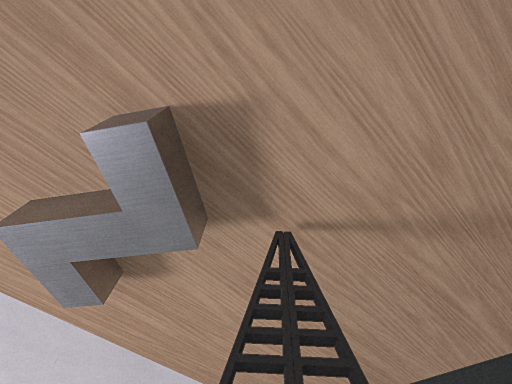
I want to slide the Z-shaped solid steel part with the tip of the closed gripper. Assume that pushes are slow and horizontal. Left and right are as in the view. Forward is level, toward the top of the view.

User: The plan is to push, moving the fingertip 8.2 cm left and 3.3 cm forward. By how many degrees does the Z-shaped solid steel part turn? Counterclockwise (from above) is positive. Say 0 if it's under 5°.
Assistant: 25

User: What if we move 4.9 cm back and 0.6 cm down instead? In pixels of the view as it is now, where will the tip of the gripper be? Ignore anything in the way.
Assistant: (278, 285)

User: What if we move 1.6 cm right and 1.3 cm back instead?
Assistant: (310, 254)

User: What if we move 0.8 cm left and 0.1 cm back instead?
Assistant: (268, 236)
